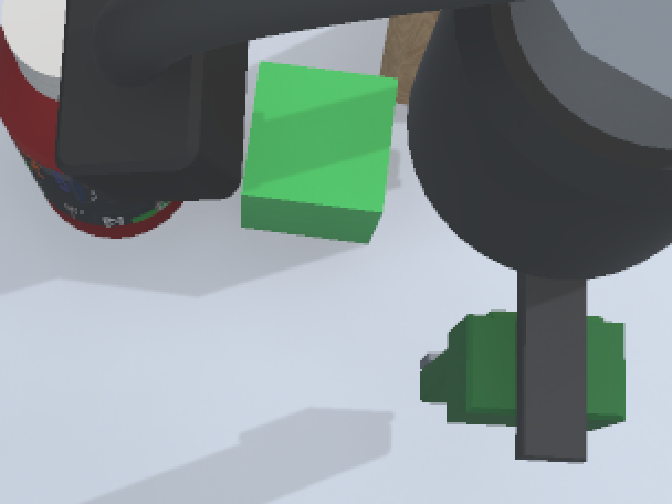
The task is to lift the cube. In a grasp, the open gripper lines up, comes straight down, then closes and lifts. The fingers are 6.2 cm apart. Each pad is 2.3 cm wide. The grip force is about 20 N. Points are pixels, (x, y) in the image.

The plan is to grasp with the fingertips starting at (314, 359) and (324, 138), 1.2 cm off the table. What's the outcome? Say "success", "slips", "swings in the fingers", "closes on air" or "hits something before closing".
hits something before closing
